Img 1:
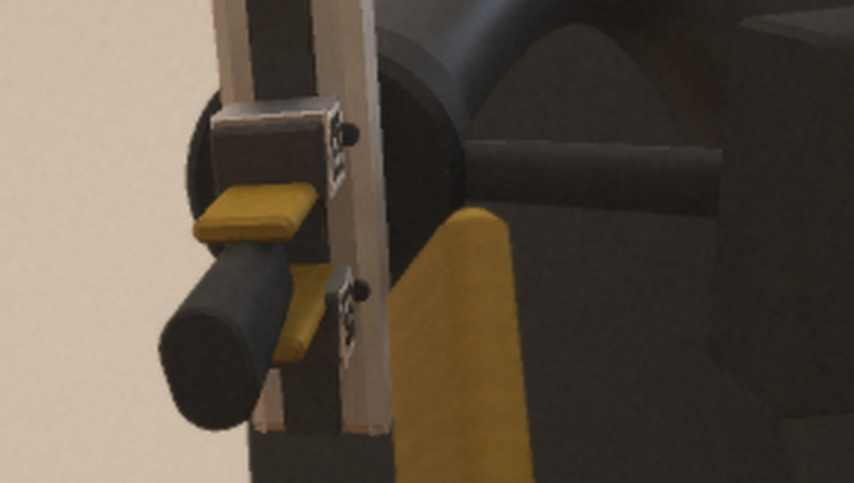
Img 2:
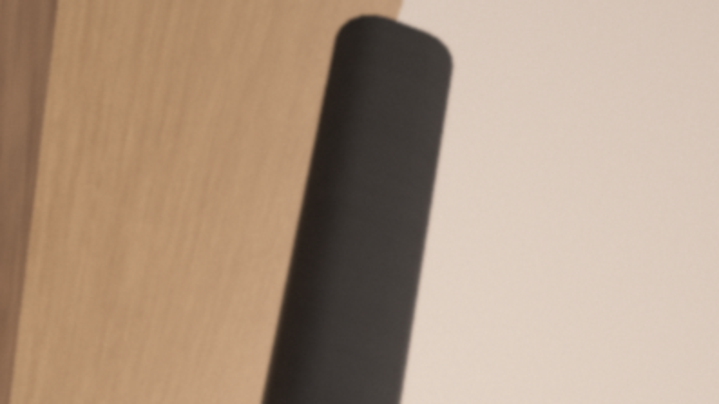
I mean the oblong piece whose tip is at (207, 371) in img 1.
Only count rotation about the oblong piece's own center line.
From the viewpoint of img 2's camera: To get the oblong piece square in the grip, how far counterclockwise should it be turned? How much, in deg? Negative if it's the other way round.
13
